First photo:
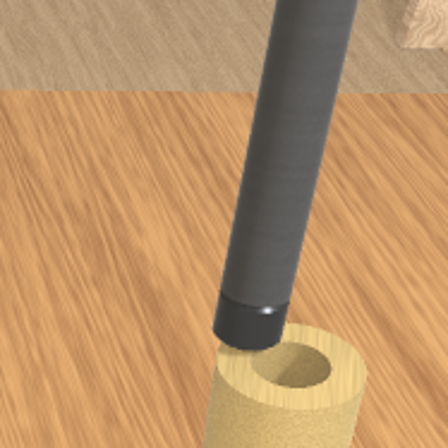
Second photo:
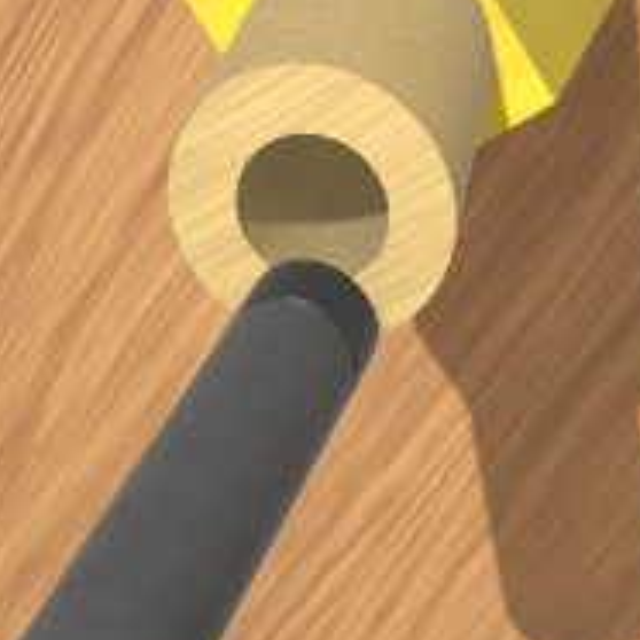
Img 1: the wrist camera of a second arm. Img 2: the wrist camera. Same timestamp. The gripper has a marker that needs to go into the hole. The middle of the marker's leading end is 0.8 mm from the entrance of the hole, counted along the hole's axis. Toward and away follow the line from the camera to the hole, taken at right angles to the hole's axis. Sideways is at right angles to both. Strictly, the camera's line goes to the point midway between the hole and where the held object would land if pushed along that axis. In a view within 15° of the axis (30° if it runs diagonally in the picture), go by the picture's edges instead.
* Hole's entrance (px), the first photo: (290, 364)
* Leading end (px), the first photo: (245, 337)
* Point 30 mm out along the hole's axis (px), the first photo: (321, 208)
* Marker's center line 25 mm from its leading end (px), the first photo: (274, 202)
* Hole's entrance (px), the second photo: (312, 210)
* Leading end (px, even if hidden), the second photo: (316, 317)
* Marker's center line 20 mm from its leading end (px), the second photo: (250, 428)
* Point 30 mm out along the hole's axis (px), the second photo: (255, 364)
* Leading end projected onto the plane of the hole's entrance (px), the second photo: (317, 314)
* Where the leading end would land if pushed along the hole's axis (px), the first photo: (245, 341)

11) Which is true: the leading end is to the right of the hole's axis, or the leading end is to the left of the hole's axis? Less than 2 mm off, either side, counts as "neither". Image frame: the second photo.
Right

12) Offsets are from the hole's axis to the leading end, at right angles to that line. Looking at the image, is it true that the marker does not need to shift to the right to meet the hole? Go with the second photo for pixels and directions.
Yes

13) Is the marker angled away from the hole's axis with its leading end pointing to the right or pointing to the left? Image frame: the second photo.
Right

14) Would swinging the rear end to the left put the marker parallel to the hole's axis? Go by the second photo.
No

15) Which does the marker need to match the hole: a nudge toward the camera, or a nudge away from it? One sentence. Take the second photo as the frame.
It needs a nudge toward the camera.

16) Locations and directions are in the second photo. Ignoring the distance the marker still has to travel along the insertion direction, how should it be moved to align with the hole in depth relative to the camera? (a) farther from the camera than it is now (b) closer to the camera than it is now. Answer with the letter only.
b

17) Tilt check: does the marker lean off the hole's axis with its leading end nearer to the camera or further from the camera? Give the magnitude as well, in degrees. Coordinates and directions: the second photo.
5° nearer

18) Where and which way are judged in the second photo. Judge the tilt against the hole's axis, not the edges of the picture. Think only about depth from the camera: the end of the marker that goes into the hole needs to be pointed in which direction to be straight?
Away from the camera

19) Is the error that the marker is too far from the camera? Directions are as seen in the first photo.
Yes

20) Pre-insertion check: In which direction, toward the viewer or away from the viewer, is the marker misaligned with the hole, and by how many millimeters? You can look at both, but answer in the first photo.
Away from the viewer, 4.7 mm
